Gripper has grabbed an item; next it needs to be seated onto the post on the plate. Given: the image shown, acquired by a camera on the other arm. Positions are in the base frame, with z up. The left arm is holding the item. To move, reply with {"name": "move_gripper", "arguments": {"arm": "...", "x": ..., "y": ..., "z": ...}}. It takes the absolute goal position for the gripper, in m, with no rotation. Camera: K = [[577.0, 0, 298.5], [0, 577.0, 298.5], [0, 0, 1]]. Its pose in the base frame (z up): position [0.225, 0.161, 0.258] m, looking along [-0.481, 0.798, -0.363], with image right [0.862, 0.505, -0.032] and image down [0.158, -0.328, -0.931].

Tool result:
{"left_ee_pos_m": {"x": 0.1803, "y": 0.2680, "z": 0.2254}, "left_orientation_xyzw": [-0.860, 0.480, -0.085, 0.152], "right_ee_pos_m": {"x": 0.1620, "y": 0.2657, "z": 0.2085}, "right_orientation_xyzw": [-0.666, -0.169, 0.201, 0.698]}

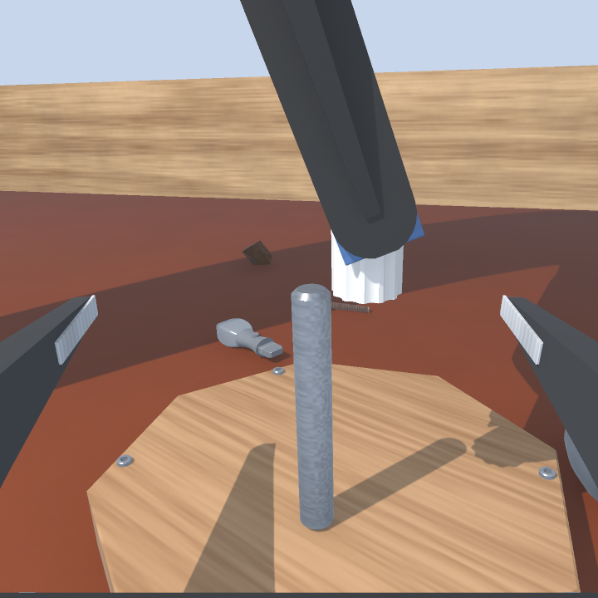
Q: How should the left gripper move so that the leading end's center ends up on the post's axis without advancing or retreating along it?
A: {"name": "move_gripper", "arguments": {"arm": "left", "x": 0.1686, "y": 0.2645, "z": 0.2254}}
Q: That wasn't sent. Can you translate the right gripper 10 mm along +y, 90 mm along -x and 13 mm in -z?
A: {"name": "move_gripper", "arguments": {"arm": "right", "x": 0.0720, "y": 0.2757, "z": 0.1955}}
